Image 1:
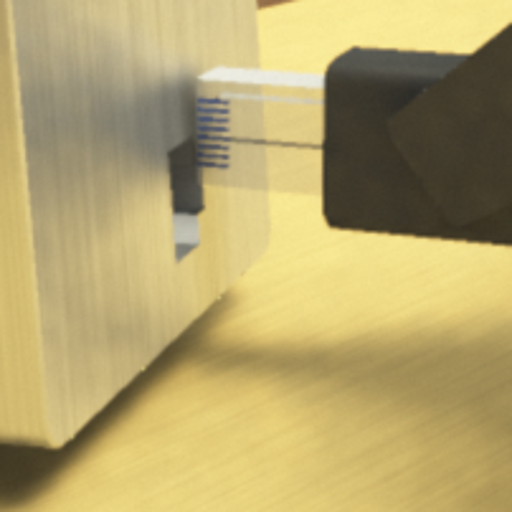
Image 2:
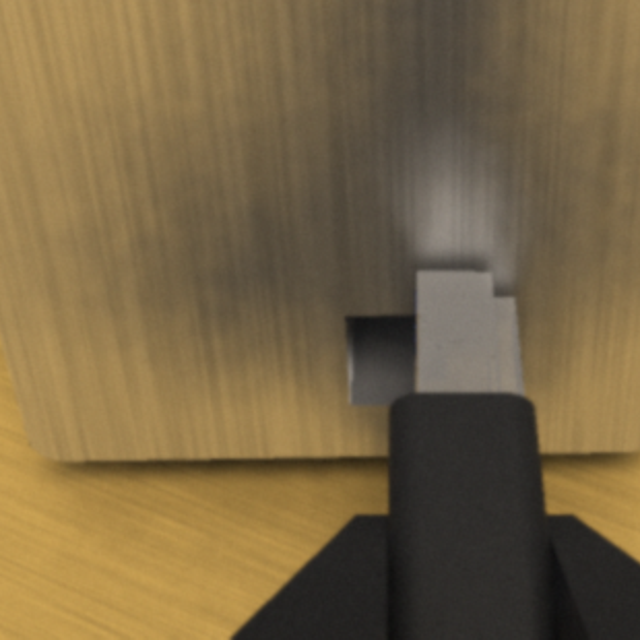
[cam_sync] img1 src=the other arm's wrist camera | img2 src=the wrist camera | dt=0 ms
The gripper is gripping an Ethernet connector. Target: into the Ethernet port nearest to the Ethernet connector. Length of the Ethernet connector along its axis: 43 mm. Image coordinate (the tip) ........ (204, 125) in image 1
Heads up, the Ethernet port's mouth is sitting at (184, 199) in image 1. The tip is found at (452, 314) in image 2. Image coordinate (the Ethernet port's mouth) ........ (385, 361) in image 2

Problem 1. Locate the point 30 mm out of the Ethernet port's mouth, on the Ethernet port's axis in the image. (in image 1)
(460, 208)
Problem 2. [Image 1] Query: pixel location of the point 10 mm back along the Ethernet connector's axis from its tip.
(292, 132)
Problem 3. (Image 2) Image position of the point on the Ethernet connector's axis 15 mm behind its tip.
(459, 458)
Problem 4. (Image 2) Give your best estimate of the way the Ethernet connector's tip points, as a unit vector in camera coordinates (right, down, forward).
[0.00, -0.59, 0.81]
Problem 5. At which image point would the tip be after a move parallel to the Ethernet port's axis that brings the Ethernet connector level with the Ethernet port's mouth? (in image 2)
(452, 309)
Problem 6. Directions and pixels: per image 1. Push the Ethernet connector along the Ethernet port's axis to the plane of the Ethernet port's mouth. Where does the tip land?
(200, 124)
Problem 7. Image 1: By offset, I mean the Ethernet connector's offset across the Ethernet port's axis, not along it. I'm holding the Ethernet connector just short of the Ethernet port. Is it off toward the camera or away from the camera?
It's off away from the camera.
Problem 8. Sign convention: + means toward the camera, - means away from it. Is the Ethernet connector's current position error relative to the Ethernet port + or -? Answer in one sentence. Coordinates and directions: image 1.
The error is -.
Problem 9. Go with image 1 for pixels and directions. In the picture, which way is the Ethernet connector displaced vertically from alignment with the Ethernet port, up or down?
Up
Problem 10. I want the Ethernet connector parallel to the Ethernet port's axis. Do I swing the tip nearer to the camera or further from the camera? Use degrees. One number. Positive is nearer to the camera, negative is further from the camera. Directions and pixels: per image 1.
-1
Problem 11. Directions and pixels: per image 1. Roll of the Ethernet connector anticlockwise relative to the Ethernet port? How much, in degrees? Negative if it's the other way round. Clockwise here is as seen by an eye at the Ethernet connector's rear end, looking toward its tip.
-1
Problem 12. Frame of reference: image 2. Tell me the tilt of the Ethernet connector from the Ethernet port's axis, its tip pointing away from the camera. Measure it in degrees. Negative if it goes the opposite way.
-4
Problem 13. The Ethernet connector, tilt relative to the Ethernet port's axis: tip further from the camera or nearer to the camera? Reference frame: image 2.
Nearer
